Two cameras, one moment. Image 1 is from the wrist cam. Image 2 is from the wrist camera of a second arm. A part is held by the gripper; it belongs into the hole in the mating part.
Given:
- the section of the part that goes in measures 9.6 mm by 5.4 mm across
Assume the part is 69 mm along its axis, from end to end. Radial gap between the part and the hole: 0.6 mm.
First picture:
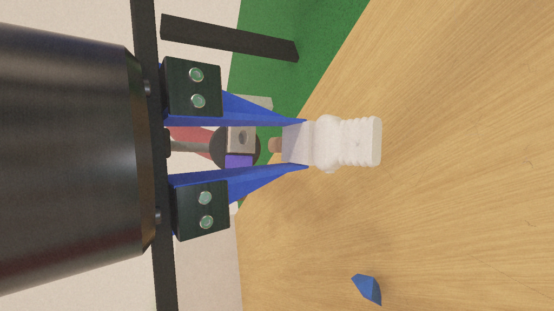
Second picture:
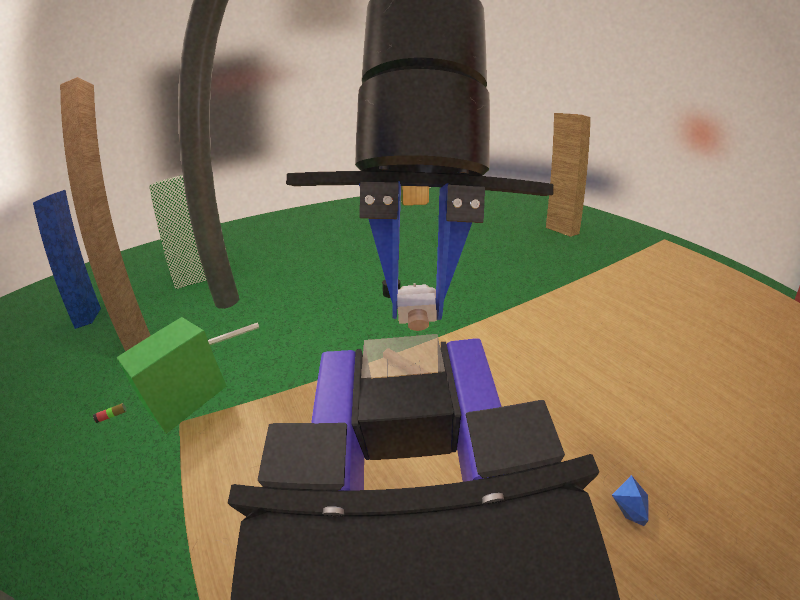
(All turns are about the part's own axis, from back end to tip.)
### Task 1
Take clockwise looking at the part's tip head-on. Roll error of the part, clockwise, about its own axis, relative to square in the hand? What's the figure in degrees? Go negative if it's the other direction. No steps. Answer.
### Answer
-5.9
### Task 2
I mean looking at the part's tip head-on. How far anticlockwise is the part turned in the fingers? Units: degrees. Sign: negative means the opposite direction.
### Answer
5.9
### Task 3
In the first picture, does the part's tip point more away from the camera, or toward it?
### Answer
Away
